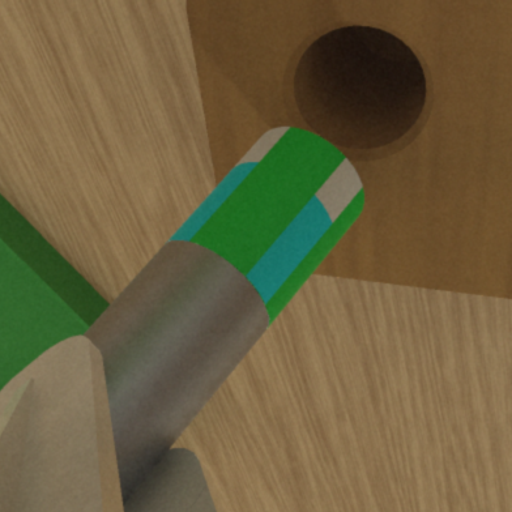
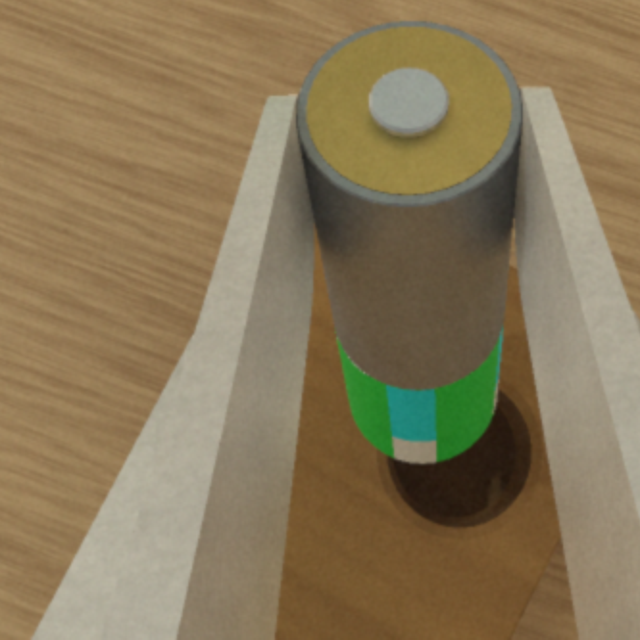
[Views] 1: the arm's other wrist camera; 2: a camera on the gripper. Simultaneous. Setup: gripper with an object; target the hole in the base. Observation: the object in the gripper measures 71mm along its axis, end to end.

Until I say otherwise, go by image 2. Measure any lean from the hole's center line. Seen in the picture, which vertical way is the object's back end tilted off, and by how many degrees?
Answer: Up, 18°

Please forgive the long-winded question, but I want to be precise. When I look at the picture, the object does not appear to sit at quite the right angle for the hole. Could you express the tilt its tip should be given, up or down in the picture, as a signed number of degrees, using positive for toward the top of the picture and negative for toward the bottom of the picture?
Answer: +18°

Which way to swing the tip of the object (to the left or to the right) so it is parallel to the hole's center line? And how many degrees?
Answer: Left, 1°

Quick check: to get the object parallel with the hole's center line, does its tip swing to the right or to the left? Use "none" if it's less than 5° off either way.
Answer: none

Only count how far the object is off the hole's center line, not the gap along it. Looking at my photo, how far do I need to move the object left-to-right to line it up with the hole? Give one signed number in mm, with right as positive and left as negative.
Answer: +5 mm

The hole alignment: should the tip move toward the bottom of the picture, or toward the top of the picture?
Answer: Down

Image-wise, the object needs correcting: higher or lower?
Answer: Lower
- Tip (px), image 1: [309, 177]
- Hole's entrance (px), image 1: [354, 95]
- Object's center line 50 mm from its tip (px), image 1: [121, 396]
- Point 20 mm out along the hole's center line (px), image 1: [314, 162]
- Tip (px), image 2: [422, 390]
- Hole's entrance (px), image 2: [459, 450]
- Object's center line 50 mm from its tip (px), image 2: [414, 214]
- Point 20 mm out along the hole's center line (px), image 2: [463, 450]
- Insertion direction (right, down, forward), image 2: [0.00, 0.31, 0.95]
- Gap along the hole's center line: 11 mm
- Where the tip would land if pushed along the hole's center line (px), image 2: [423, 394]
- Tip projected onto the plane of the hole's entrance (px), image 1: [330, 141]
